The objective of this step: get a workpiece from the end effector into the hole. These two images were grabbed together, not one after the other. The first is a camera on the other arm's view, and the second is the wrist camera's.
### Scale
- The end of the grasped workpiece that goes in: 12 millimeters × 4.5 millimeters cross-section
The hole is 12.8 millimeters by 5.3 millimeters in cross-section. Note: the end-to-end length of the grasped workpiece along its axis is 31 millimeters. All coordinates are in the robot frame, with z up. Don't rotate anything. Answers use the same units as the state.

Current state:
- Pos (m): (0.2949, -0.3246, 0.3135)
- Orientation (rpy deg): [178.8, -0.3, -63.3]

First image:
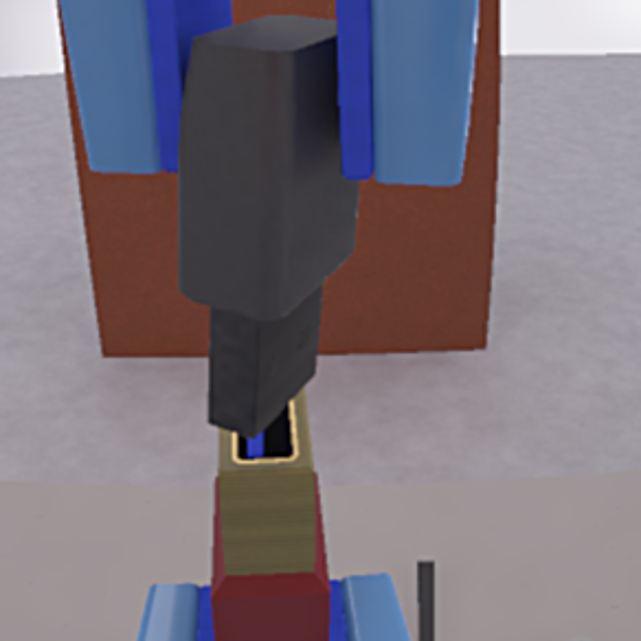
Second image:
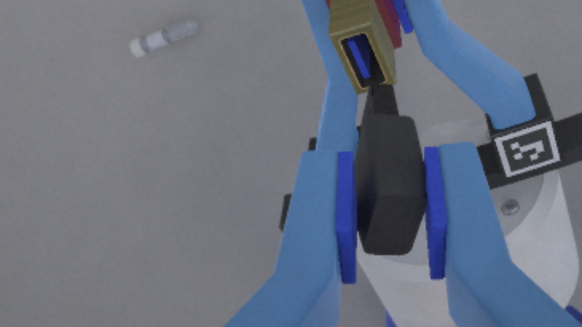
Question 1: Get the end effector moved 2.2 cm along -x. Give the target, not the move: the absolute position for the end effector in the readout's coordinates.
(0.2729, -0.3246, 0.3135)
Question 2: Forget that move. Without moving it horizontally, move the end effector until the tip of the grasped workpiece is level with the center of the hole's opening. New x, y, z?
(0.2949, -0.3246, 0.3066)
